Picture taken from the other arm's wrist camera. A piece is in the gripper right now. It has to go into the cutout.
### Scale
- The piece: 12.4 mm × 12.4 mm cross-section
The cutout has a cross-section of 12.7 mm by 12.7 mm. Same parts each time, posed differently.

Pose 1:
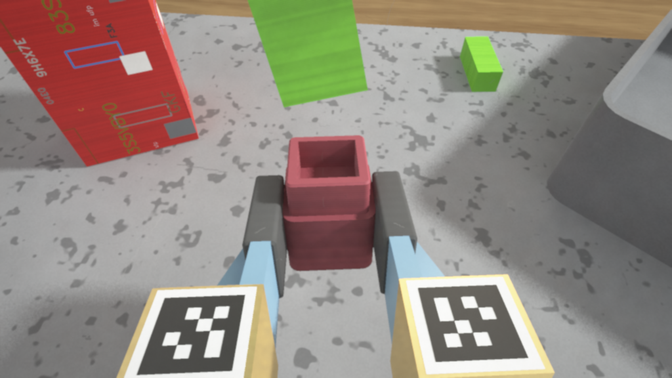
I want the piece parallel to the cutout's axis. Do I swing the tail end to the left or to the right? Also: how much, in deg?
right, 11.0 degrees

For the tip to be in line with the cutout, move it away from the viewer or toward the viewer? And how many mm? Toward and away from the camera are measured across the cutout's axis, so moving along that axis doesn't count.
away, 11 mm

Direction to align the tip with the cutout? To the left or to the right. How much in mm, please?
0 mm
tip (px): (324, 78)
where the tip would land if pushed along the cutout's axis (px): (328, 193)
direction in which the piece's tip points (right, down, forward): [0.20, 0.73, 0.65]

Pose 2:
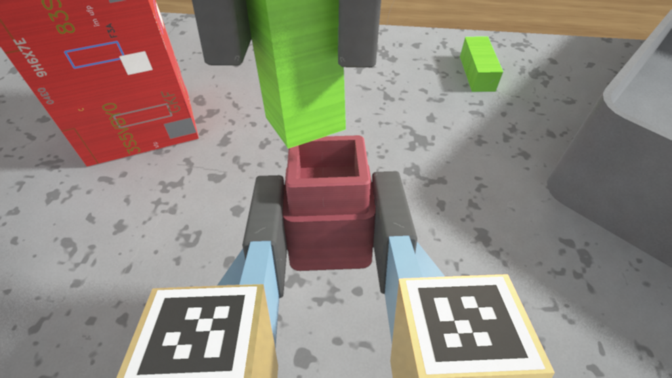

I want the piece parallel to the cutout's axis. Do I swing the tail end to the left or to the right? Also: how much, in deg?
right, 1.7 degrees

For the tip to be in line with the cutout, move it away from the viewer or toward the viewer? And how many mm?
toward, 2 mm

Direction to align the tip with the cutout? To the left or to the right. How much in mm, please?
right, 4 mm
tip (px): (304, 123)
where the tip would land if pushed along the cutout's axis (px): (307, 153)
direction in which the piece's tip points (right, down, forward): [0.04, 0.75, 0.66]

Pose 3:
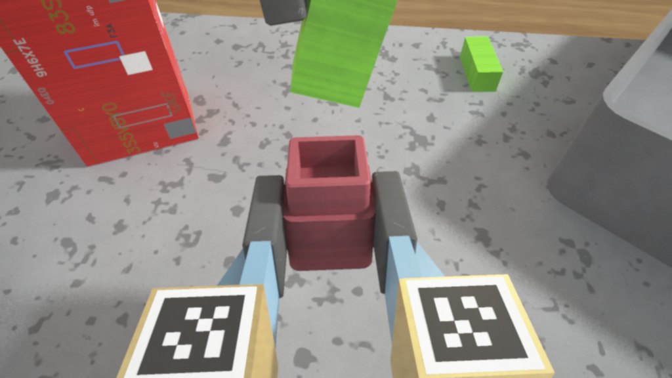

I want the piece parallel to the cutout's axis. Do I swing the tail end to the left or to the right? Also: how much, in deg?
left, 16.3 degrees

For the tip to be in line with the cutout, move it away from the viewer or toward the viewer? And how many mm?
0 mm

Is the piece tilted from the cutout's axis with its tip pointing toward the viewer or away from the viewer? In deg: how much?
toward, 0.4 degrees

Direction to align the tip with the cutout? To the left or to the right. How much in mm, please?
0 mm
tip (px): (324, 83)
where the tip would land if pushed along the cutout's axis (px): (327, 158)
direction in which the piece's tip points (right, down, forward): [-0.27, 0.73, 0.63]
